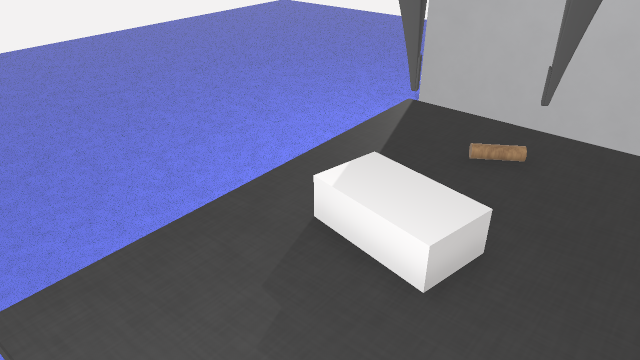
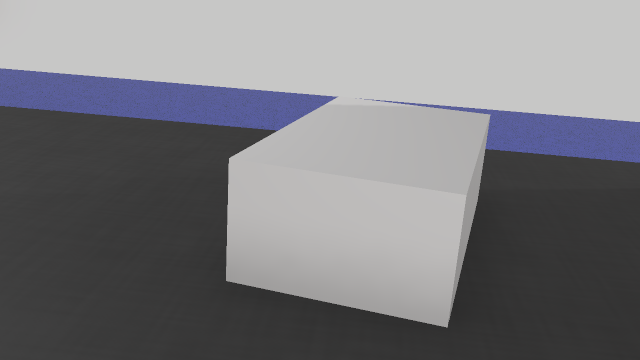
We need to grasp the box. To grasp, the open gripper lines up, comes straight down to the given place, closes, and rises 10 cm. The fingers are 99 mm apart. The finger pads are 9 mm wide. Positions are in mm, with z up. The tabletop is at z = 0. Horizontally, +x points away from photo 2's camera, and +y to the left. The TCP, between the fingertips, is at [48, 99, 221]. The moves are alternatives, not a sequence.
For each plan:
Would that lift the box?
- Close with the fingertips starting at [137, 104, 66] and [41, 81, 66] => No
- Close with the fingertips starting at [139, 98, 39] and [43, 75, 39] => No
